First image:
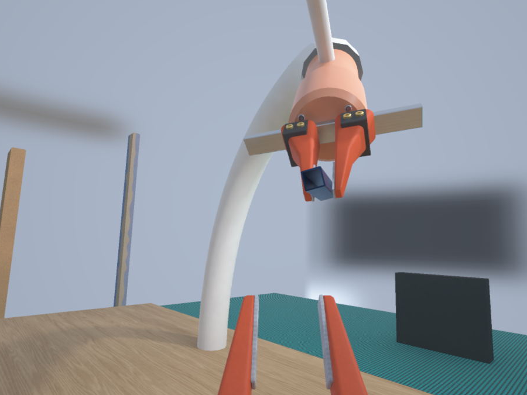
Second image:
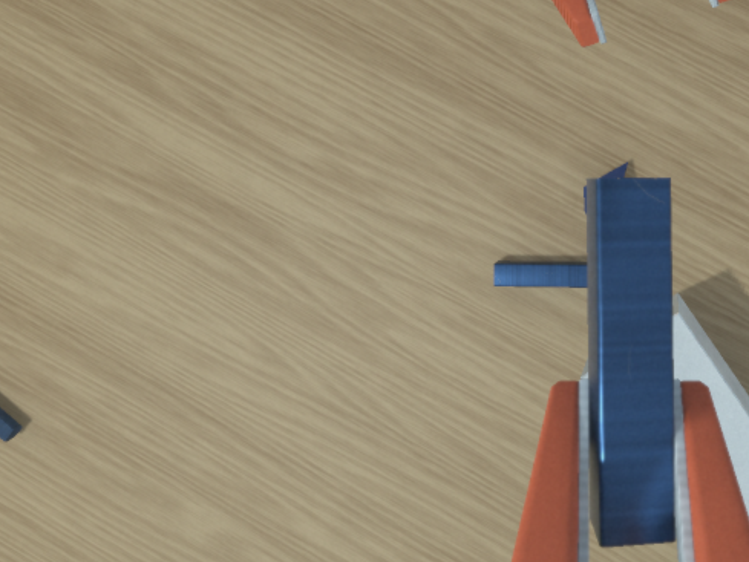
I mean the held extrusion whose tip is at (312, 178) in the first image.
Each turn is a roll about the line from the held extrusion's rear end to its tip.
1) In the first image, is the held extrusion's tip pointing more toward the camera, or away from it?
Toward
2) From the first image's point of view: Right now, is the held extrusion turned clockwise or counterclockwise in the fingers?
Counterclockwise
